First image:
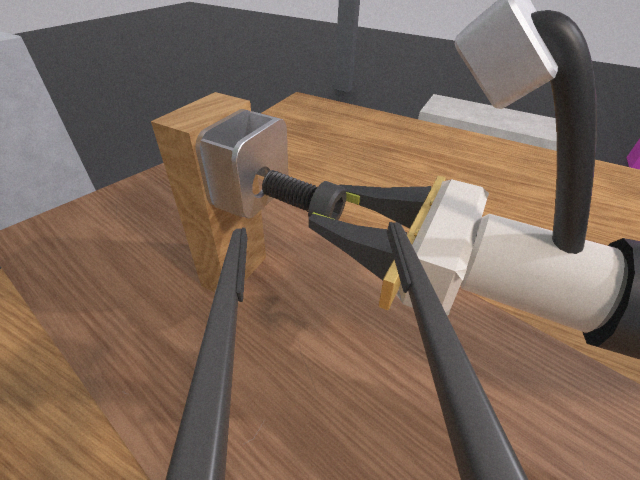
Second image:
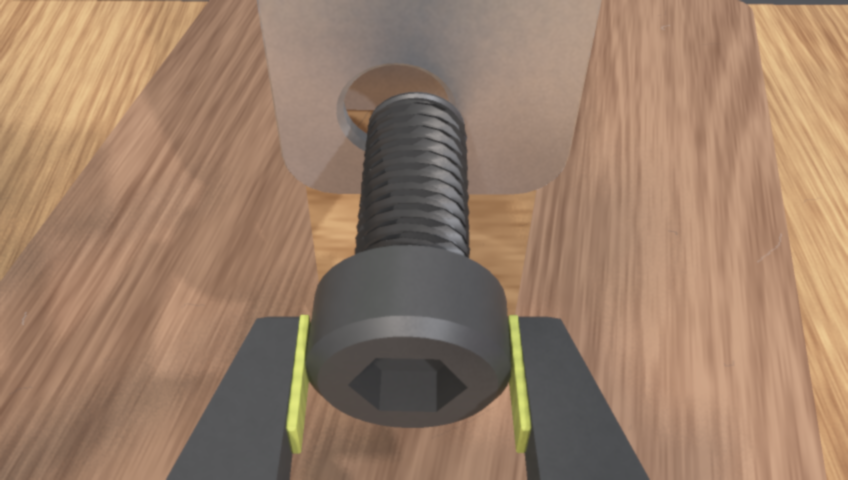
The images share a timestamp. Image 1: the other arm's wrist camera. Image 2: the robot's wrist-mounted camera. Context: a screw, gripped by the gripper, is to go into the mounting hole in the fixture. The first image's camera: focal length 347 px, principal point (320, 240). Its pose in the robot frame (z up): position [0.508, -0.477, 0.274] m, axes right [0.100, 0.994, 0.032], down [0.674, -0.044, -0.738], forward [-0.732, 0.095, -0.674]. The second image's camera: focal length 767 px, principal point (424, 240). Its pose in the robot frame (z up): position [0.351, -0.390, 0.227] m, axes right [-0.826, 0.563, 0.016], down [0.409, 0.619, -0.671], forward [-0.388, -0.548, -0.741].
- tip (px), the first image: (269, 182)
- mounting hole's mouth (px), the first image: (262, 182)
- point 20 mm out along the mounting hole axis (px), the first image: (285, 190)
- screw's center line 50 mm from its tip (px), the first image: (327, 205)
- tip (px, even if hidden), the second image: (416, 128)
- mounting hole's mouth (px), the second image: (396, 113)
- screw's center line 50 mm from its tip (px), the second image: (409, 342)
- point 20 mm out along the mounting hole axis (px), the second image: (395, 183)
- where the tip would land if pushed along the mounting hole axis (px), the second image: (416, 117)
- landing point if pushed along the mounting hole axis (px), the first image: (265, 180)
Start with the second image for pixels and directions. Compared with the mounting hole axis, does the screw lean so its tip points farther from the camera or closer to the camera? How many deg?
closer, 2°
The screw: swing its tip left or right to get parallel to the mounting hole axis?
left
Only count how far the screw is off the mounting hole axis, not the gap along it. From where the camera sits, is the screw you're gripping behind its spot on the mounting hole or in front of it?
Behind
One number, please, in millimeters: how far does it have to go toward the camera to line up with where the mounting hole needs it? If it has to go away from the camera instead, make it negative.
+0.9 mm
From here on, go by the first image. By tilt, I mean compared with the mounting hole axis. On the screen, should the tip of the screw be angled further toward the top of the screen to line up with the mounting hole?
No
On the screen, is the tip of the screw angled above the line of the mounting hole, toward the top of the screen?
Yes
